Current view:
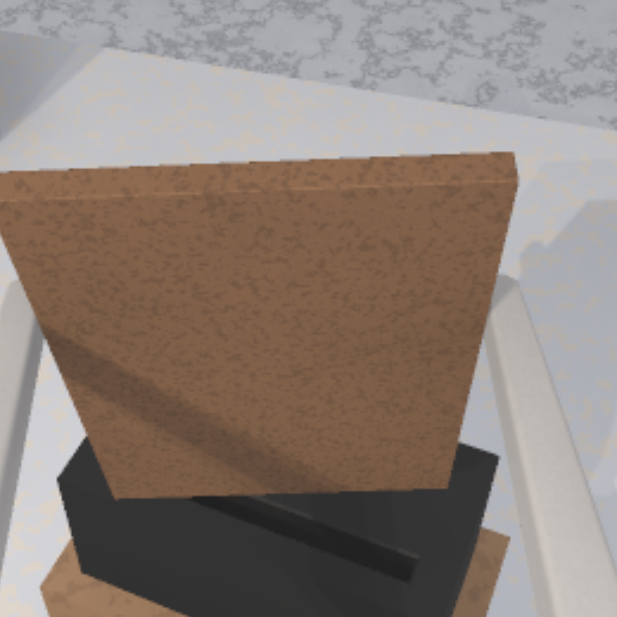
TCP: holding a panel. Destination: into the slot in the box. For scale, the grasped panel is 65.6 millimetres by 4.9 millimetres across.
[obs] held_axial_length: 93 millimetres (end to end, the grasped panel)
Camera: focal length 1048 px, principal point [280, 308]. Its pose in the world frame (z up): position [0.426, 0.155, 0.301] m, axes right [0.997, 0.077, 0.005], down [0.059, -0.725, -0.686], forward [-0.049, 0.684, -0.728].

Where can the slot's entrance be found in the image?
[258, 511]

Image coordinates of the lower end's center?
[280, 482]

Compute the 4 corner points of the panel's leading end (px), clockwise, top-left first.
[116, 476], [444, 466], [447, 488], [114, 499]

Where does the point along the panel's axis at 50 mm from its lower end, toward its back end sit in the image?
[267, 354]

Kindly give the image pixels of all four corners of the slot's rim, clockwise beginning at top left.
[123, 448], [417, 557], [408, 581], [110, 468]

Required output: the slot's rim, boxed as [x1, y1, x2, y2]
[110, 448, 417, 581]

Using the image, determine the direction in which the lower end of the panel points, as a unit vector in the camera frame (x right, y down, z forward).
[0.04, 0.55, 0.84]

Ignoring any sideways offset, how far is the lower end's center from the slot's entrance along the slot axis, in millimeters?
10 mm

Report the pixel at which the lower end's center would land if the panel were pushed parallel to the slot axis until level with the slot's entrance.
[279, 509]

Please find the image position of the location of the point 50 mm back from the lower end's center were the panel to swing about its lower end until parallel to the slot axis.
[281, 310]

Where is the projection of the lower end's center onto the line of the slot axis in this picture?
[258, 484]

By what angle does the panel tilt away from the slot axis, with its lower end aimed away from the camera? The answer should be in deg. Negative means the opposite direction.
10

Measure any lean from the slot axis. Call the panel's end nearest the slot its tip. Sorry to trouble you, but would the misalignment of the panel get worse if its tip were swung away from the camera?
Yes

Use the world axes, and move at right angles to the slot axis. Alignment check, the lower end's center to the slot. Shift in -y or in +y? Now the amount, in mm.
-y, 1 mm

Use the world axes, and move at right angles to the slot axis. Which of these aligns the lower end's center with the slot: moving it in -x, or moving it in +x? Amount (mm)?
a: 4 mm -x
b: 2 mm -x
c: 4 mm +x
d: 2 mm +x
a

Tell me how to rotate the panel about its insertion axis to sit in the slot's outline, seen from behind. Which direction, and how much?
Clockwise, 24 degrees

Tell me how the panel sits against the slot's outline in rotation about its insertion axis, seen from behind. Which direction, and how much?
Counterclockwise, 24 degrees

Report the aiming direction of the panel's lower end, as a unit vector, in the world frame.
[0.03, 0.18, -0.98]

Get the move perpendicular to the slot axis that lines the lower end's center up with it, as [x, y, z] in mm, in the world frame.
[-4.3, -0.8, 0.0]

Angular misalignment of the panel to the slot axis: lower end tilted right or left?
right

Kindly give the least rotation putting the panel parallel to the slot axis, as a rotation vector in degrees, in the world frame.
[-10, 2, 0]

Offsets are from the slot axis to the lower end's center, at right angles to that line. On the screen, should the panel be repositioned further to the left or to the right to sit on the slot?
It should be repositioned further to the left.

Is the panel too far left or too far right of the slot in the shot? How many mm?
Right, 4 mm

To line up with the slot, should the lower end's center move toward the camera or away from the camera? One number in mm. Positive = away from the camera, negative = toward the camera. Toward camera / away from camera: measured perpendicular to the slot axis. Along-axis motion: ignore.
0
